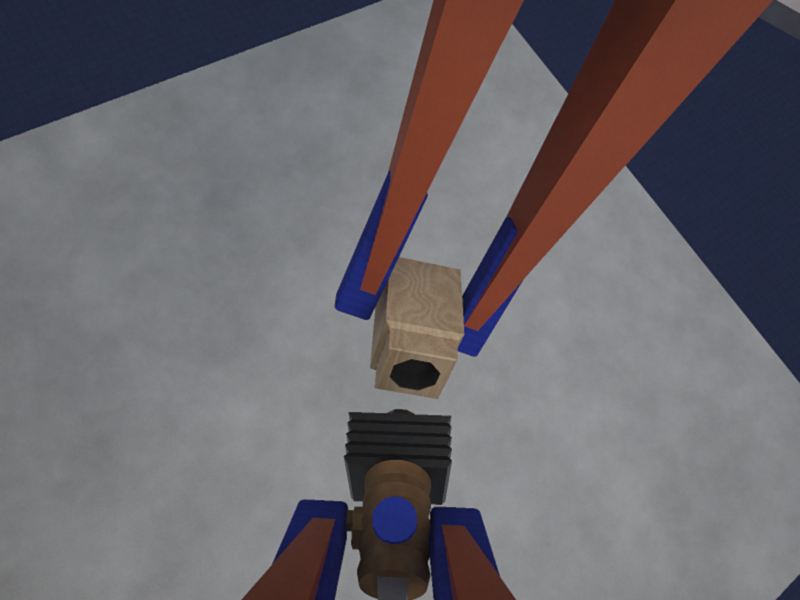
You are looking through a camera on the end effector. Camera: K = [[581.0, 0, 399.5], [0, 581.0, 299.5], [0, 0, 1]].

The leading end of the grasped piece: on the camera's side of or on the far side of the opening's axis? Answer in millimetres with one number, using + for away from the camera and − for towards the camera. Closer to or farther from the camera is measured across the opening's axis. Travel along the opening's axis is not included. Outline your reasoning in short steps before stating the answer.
Leading end at (400,415), opening at (414,375)
Gap along the axis ≈ 15.9 mm
Pushed straight in, it lands at (402,362)
Its miss has a component of 12.8 px towards the camera
Scale that way ≈ 2.42 px/mm
Offset = 12.8 / 2.42 = 5.3 mm
=> -5.3
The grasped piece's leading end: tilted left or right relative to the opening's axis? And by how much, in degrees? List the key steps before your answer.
Leading end at (400,415)
30 mm back along its center line: (394,550)
If it were straight, that would be at (395,545)
The difference has a component of 1.0 px left
At about 5.02 px/mm, that's 1.0 / 5.02 = 0.2 mm
Its back end leans asin(0.2 / 30) = 0° that way
=> 0°
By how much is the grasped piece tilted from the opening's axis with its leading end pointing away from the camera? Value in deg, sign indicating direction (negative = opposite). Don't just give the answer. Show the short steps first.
Leading end at (400,415)
30 mm back along its center line: (394,550)
If it were straight, that would be at (395,545)
The difference has a component of 6.0 px away from the camera
At about 2.01 px/mm, that's 6.0 / 2.01 = 3.0 mm
Its back end leans asin(3.0 / 30) = 6° that way, so its leading end points towards the camera
=> -6
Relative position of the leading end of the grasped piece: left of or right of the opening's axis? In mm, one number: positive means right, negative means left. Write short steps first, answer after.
Leading end at (400,415), opening at (414,375)
Gap along the axis ≈ 15.9 mm
Pushed straight in, it lands at (402,362)
Its miss has a component of 12.3 px left
Scale that way ≈ 3.91 px/mm
Offset = 12.3 / 3.91 = 3.1 mm
=> -3.1
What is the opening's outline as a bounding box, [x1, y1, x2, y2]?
[390, 360, 438, 389]
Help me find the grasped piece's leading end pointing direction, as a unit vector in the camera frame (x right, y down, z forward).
[0.04, -0.78, 0.63]
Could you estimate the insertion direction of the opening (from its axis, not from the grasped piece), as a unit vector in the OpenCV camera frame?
[0.03, -0.71, 0.70]
